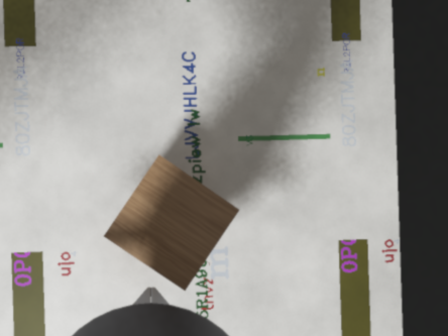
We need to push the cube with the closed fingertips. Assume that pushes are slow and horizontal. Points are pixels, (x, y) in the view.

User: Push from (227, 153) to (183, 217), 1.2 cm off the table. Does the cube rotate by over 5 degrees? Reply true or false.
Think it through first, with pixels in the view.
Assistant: In the view, it goes mostly down.
The center of mass is at (168, 217).
The push's line passes right of the center of mass.
Pushing down, right of the center of mass, turns it clockwise.
Answer: true
